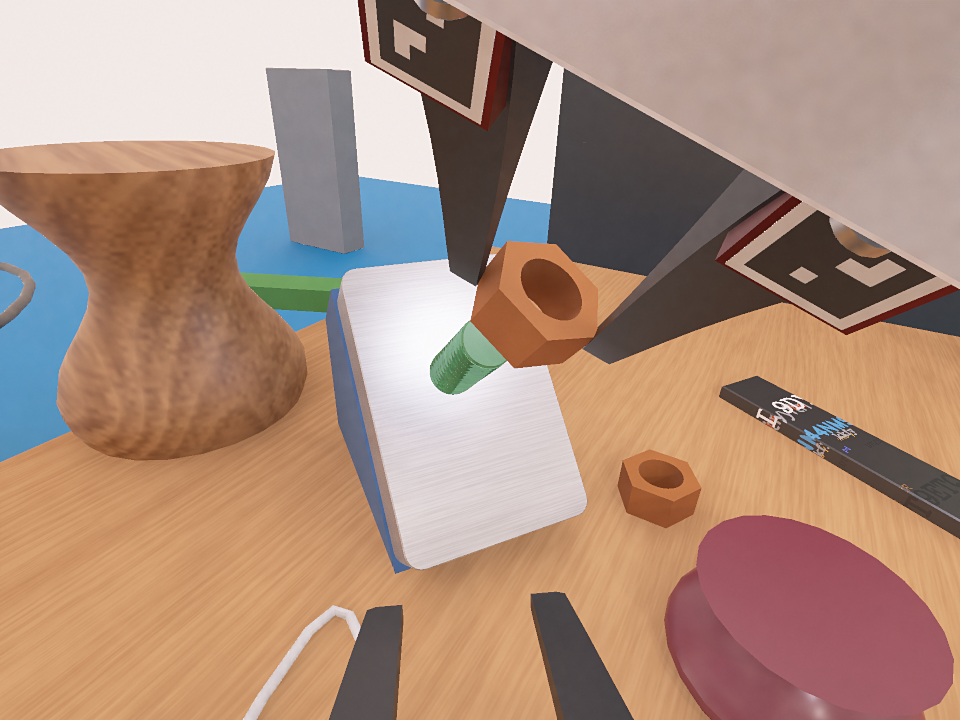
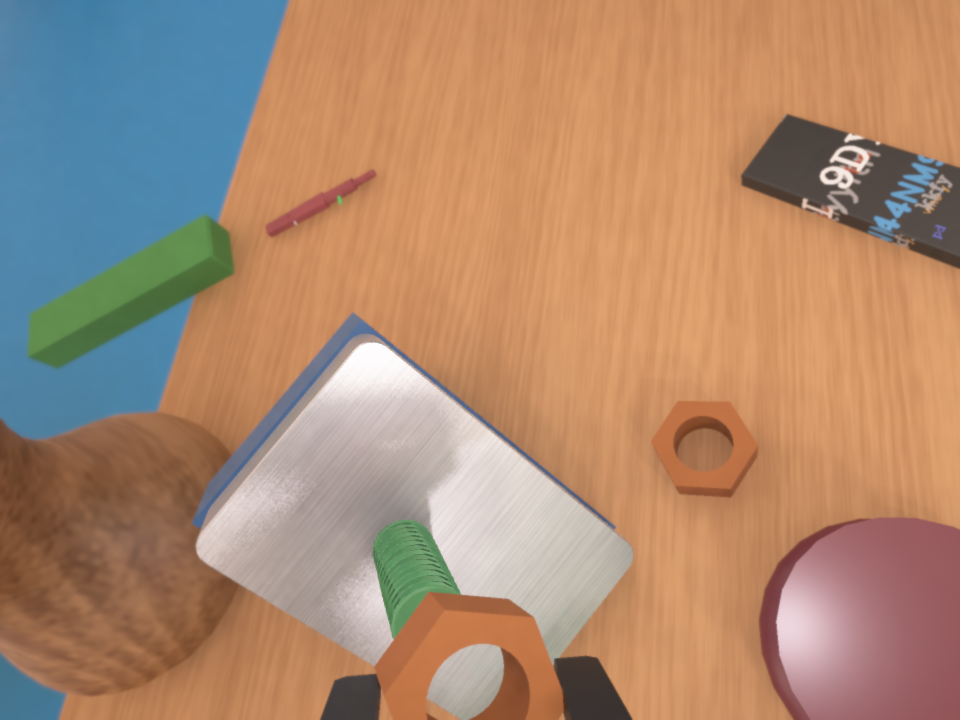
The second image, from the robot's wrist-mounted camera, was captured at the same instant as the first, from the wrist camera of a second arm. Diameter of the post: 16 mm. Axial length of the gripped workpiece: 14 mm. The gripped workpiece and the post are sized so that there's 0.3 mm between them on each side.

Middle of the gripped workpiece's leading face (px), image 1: (520, 319)
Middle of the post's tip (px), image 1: (488, 340)
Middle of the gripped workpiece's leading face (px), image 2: (458, 671)
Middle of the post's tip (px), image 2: (430, 623)
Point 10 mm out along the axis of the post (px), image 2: (440, 651)
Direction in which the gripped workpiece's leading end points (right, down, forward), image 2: [-0.27, 0.13, 0.95]
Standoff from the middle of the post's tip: 17.8 mm
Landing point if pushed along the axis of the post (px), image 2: (437, 618)
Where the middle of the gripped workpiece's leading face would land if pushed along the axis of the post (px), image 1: (494, 341)
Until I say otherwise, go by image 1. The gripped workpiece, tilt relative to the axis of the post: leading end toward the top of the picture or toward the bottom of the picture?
Down
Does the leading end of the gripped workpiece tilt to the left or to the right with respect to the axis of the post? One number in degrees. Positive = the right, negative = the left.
-9
